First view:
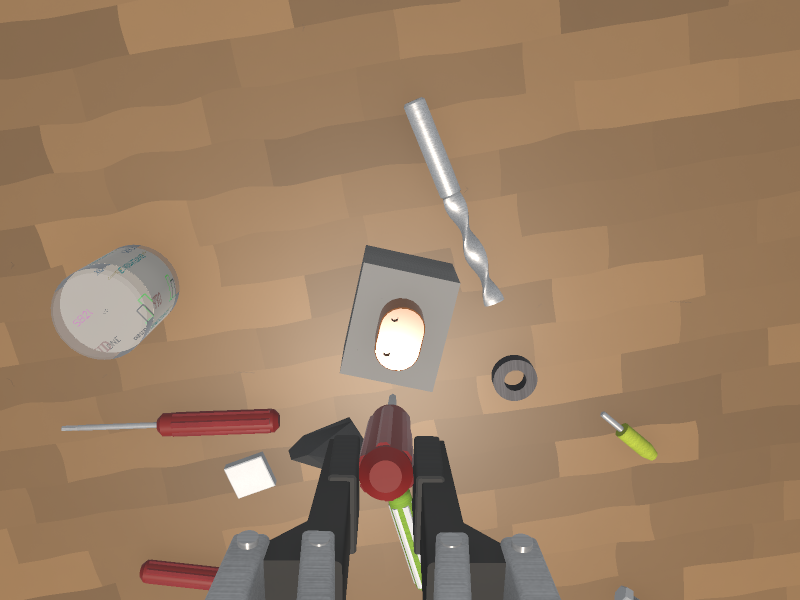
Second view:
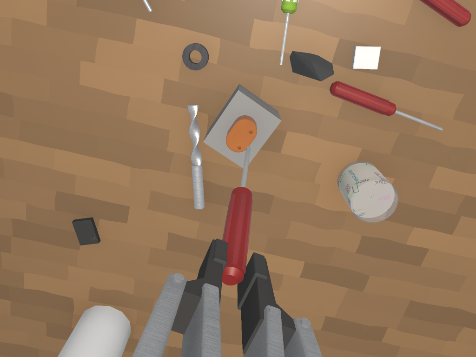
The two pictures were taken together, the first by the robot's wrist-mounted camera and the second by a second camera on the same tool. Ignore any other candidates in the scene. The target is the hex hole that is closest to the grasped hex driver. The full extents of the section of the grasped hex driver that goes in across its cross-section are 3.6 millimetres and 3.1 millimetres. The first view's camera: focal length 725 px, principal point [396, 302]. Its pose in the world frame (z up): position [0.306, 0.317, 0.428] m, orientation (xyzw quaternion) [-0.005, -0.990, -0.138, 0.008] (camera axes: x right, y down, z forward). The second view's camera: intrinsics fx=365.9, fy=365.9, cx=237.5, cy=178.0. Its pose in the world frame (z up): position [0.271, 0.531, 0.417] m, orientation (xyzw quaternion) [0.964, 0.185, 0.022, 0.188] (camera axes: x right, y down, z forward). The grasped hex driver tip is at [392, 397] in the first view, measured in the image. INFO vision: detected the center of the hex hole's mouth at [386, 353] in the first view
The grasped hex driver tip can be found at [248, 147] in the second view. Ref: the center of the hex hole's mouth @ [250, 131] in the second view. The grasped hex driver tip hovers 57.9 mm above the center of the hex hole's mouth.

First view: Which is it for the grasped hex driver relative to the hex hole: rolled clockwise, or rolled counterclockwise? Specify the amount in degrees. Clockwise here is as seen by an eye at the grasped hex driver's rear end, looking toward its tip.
Hard to tell from this view: somewhere between 3° clockwise and 34° counterclockwise. I'd look again from closer, or from another side.

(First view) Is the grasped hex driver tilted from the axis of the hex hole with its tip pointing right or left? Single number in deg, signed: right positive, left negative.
1

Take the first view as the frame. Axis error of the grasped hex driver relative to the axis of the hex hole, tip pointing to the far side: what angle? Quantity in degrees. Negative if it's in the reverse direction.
15

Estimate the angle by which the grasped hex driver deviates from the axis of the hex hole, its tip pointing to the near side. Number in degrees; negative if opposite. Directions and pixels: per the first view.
-15
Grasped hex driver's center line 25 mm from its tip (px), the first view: [391, 406]
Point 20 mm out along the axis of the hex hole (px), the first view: [386, 366]
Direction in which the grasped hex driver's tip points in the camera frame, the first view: [0.01, -0.02, 1.00]
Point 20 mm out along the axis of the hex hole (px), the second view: [250, 137]
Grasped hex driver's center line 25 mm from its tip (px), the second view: [246, 164]
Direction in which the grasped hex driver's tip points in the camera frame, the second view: [0.10, -0.58, 0.81]
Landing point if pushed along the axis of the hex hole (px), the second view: [248, 130]
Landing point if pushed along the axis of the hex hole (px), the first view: [391, 353]
